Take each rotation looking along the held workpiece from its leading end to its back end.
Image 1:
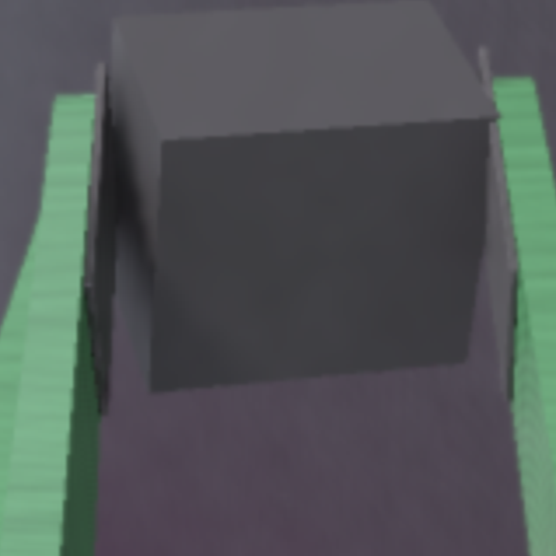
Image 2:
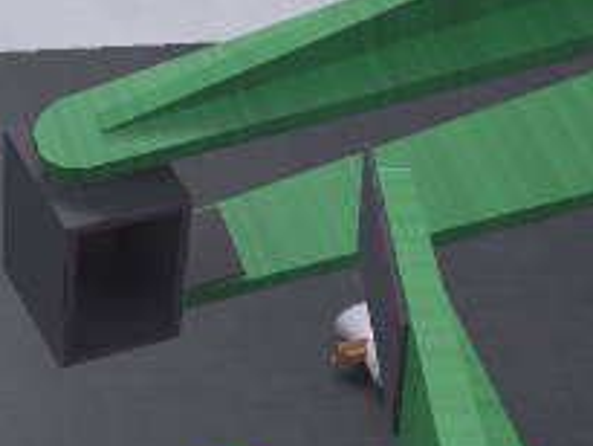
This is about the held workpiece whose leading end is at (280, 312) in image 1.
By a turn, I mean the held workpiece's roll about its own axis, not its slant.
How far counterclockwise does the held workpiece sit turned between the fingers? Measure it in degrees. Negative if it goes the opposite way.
-13
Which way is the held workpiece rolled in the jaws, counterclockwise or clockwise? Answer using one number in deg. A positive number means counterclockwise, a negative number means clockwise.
-13
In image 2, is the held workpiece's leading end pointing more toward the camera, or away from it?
Toward
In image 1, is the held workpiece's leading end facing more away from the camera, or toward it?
Away
